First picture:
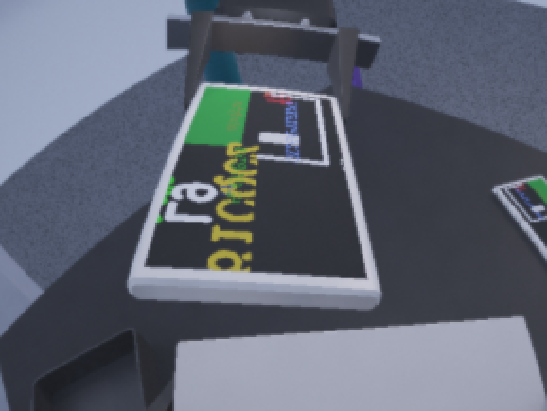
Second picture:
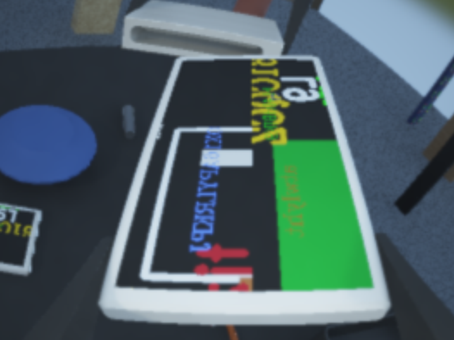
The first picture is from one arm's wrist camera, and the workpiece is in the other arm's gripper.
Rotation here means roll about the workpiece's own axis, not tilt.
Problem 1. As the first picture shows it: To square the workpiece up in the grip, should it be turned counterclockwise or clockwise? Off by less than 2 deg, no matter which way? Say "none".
none
